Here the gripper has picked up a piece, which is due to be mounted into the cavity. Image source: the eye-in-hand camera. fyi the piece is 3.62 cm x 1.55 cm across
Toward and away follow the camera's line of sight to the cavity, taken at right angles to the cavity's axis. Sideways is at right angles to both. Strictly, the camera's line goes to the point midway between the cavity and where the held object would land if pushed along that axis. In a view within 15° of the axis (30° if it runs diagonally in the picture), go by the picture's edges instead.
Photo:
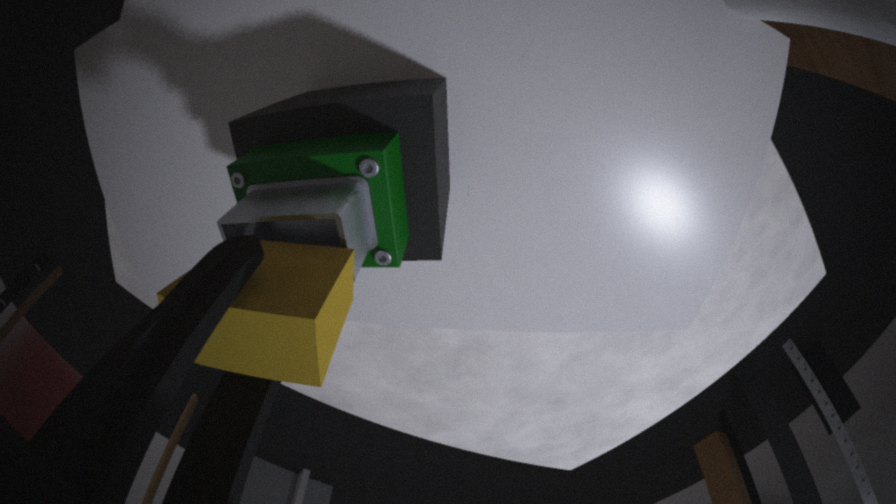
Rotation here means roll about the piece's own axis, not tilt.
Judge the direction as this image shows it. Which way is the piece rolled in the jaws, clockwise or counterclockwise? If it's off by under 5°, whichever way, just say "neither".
Clockwise

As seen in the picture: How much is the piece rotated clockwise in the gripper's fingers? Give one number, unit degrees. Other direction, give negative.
10.5

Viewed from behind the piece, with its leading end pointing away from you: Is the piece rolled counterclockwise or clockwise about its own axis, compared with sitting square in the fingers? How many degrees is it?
Clockwise, 10.5°

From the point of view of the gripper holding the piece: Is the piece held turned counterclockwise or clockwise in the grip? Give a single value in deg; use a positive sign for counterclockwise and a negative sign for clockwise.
-10.5
